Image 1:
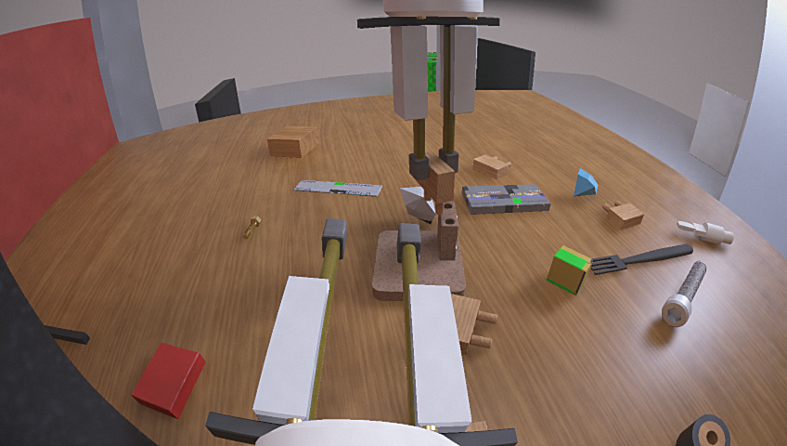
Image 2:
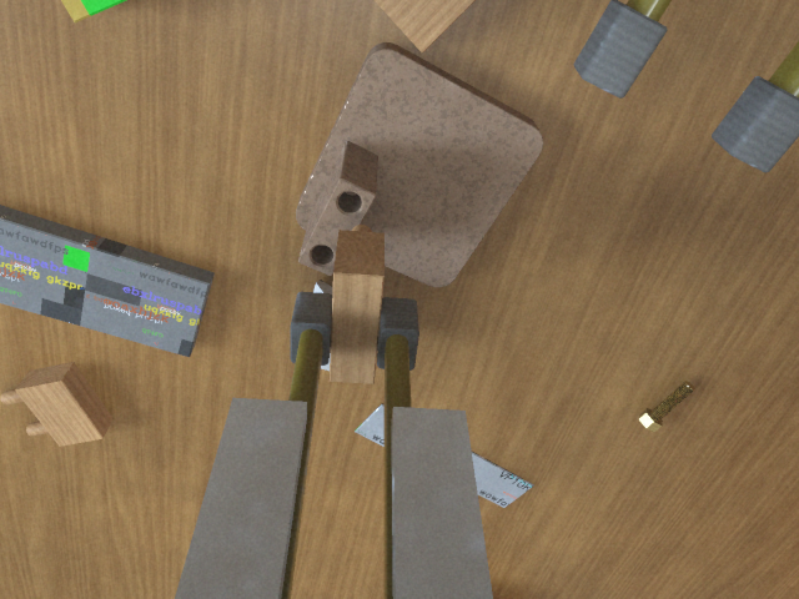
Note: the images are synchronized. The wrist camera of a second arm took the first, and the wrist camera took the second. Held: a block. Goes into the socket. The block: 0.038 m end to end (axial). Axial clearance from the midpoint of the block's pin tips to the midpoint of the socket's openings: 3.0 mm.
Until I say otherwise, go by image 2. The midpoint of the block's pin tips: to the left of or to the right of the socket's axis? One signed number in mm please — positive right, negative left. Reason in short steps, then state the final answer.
Leading end at (359, 261), socket at (335, 230)
Gap along the axis ≈ 3.0 mm
Pushed straight in, it lands at (360, 257)
Its miss has a component of 27.8 px right
Scale that way ≈ 3.05 px/mm
Offset = 27.8 / 3.05 = 9.1 mm
Answer: 9.1
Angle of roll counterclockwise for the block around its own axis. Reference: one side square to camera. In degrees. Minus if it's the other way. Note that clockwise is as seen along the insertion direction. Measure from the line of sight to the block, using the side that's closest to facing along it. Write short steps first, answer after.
Across its leading end, its midline runs from (350, 261) to (369, 262)
Square to the camera, that would run from (350, 261) to (369, 262)
So it's rolled about 0°
Answer: 0
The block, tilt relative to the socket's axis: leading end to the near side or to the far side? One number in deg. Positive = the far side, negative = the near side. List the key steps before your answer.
If it were straight, the block would be seen about 31° from end-on
It's seen about 31° from end-on
Its tail end leans 31 - 31 = 0°
Answer: 0
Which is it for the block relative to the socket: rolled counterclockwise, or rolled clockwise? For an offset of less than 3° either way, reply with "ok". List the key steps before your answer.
Across its leading end, its midline runs from (350, 261) to (369, 262)
Matched to the socket, that would run from (350, 257) to (368, 265)
So it's rolled about 22° counterclockwise
Answer: counterclockwise
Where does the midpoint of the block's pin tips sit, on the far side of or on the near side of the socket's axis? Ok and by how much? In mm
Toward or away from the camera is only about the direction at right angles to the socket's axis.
8.8 mm to the far side
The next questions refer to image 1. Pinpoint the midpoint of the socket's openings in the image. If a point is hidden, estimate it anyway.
(448, 213)
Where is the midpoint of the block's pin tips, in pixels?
(433, 206)
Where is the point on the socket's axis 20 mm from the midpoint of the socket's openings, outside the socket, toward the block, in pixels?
(449, 190)
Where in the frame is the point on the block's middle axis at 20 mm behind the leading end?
(434, 183)
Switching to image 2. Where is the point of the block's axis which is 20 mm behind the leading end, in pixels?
(357, 295)
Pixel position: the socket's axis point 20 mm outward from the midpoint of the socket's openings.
(330, 261)
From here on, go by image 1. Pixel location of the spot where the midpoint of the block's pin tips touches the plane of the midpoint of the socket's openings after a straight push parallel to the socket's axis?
(433, 209)
